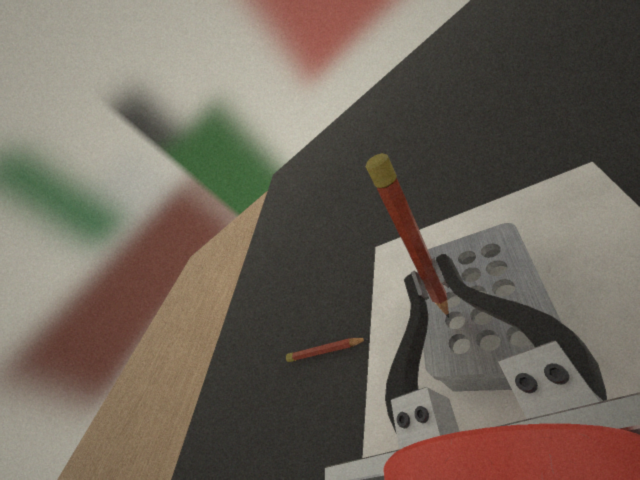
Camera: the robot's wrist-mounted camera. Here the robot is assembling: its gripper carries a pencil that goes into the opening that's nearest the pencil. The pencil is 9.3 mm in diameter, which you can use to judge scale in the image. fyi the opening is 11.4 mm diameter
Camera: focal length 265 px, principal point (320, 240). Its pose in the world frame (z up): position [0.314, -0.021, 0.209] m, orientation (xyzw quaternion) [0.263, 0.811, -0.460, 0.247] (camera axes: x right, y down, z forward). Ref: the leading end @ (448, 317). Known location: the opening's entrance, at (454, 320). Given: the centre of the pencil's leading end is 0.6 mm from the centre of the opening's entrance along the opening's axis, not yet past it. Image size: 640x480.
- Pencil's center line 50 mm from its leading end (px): (423, 262)
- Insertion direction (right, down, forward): [0.64, 0.62, 0.45]
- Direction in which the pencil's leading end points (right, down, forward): [0.50, 0.70, 0.51]
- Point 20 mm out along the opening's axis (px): (440, 302)
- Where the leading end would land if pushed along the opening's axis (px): (448, 317)

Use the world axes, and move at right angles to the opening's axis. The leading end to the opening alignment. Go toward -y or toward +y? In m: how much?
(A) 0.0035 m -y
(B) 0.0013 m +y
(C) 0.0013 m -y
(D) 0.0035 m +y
D

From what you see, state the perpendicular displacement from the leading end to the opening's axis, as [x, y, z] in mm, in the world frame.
[-1.7, 3.5, 0.0]

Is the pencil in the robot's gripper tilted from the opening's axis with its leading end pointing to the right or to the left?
Left

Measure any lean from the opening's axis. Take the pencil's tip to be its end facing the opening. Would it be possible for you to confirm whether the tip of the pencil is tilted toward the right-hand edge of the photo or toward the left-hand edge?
It is tilted toward the left-hand edge.

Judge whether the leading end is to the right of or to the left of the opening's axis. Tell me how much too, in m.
Left, 0.0018 m

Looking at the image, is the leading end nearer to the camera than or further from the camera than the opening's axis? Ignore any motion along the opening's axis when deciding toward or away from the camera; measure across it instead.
Further
